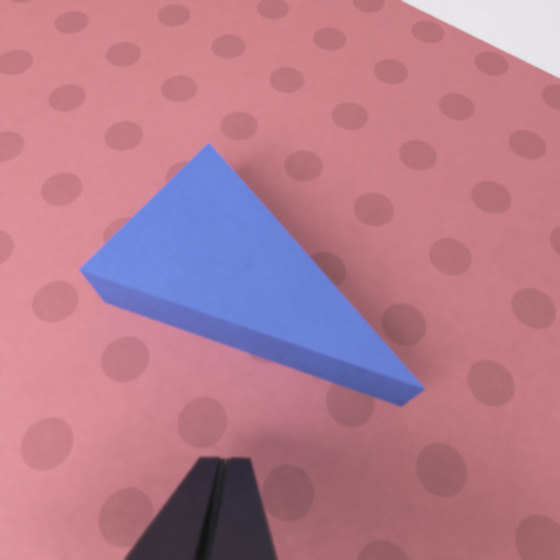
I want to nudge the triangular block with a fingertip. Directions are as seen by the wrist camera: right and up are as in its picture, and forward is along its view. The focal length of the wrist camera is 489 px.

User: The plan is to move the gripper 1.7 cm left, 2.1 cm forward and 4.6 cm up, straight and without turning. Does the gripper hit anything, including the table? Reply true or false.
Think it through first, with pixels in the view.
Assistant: Path of the gripper's tip: (225, 468) to (174, 280)
Height above the table: 1.6 cm to 1.6 cm
After 3.7 cm, a finger hits the triangular block at (209, 319).
Answer: true

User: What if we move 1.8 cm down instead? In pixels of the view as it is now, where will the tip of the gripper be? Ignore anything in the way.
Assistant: (225, 540)

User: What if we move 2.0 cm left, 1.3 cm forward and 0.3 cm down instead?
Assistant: (158, 461)

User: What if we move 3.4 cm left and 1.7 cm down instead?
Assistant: (85, 540)

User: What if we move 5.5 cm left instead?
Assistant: (0, 467)

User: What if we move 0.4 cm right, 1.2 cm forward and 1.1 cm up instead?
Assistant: (246, 409)
